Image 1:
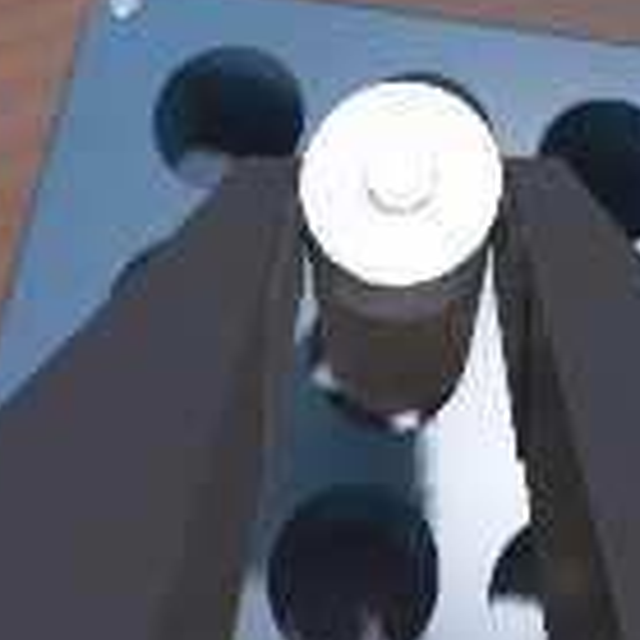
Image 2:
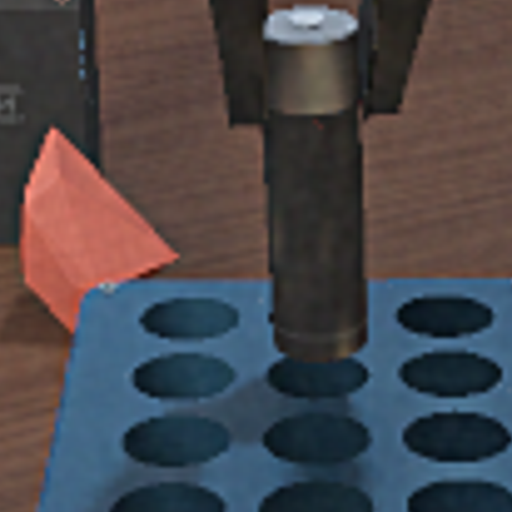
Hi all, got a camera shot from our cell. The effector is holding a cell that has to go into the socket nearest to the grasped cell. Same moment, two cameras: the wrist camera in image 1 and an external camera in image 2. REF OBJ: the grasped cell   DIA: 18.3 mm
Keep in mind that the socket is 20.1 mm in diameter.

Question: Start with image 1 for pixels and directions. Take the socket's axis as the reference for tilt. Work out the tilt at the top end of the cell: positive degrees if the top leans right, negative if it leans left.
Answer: -2°
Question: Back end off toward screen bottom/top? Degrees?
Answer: Toward screen bottom, 2°
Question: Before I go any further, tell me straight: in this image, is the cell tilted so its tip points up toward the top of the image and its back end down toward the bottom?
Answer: Yes
